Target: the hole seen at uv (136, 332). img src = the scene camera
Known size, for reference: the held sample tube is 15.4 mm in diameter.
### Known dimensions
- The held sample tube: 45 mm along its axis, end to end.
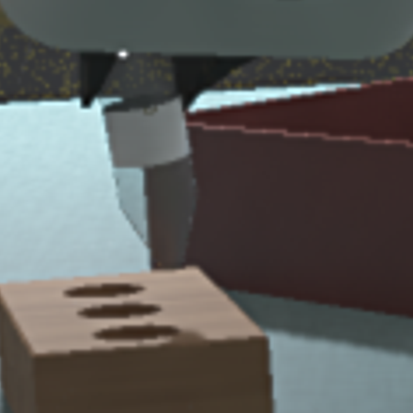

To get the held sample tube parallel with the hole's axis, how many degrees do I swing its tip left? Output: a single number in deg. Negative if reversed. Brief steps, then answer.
Tip at [171, 269]
30 mm back along its center line: [143, 120]
If it were straight, that would be at [160, 117]
The difference has a component of 17.1 px left
At about 5.16 px/mm, that's 17.1 / 5.16 = 3.3 mm
Its upper end leans asin(3.3 / 30) = 6° that way, so its tip points right
=> +6

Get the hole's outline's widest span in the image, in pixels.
90 px

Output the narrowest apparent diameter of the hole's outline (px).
16 px

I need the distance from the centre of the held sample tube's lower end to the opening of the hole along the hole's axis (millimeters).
9.2 mm

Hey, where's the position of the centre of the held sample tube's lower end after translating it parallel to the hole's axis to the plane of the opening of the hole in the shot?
[175, 315]

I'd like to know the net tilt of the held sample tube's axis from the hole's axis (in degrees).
7 deg
